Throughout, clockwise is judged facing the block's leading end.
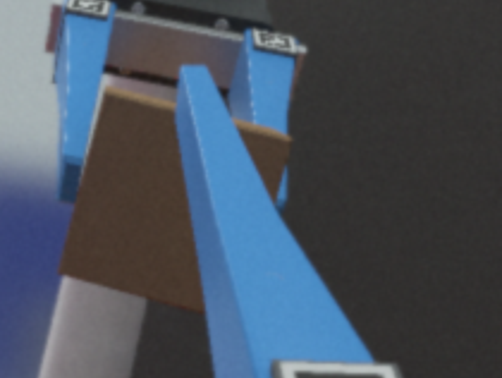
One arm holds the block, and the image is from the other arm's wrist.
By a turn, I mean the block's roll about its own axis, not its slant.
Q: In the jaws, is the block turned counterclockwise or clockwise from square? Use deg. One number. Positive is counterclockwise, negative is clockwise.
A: -3
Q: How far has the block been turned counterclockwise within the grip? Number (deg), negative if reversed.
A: -3
